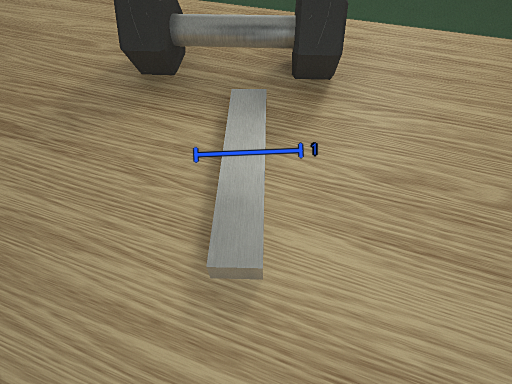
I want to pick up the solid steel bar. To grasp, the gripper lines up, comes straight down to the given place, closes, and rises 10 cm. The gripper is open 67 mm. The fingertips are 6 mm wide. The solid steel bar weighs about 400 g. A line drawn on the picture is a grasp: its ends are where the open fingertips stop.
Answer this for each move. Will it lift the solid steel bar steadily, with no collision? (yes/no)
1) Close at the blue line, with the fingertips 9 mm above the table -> yes
